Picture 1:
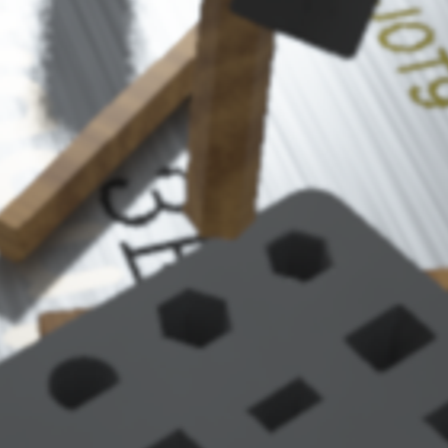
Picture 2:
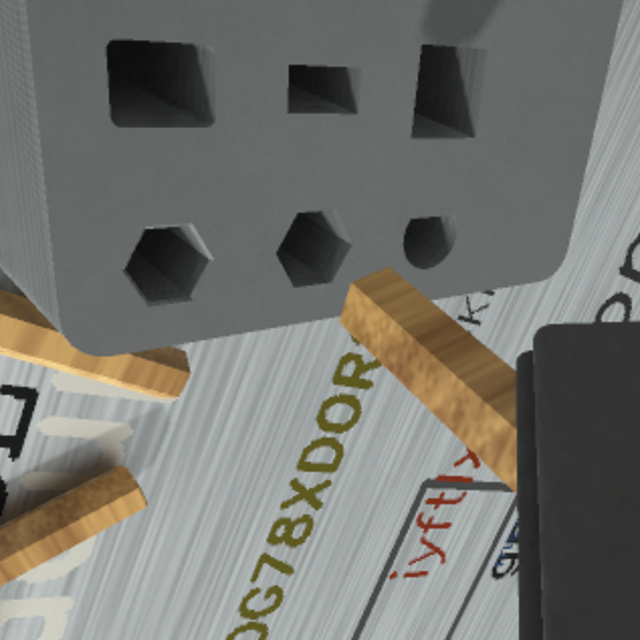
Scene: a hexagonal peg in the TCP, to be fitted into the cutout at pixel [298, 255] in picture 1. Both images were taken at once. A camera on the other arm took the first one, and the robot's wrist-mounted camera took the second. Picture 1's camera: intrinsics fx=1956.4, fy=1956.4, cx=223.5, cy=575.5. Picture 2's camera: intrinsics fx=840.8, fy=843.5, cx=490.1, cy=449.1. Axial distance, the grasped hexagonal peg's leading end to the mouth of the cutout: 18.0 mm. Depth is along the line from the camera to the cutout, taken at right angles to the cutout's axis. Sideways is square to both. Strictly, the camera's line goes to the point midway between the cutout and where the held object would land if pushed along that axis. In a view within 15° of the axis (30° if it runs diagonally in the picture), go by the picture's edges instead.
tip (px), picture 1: [218, 219]
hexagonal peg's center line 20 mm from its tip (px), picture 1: [230, 99]
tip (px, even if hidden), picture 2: [373, 303]
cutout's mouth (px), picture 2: [169, 265]
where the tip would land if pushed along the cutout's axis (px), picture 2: [293, 250]
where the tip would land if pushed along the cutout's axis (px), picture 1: [212, 308]

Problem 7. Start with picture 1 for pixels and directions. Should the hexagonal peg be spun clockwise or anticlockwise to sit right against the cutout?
clockwise

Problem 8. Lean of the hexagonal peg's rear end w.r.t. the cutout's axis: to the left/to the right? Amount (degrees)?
1° right

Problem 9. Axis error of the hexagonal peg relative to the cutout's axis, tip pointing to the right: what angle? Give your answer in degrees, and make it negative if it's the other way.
-1

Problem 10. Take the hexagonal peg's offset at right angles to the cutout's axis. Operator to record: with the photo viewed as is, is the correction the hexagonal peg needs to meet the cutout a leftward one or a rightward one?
Rightward

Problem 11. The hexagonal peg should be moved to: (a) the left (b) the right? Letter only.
b

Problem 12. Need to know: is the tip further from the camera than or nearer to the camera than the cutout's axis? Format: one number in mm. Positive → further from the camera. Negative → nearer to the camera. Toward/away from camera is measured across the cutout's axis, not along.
-11.7

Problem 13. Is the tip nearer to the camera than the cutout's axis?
yes

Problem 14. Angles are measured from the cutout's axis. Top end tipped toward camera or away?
away

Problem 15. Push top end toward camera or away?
toward
